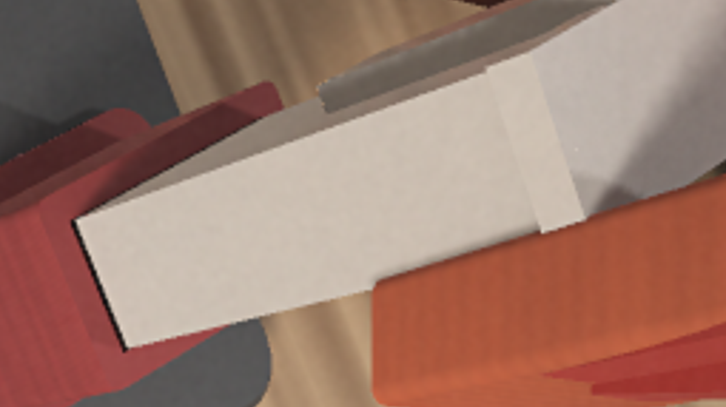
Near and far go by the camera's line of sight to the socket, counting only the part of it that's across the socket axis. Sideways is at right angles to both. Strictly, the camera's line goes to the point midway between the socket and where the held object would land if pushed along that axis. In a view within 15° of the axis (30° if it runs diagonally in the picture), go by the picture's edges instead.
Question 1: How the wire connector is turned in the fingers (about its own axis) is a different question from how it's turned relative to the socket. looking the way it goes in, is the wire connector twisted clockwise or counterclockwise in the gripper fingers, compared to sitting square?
counterclockwise
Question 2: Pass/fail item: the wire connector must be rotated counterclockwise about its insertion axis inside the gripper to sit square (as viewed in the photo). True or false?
False
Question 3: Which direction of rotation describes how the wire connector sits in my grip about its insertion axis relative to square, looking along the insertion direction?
Counterclockwise
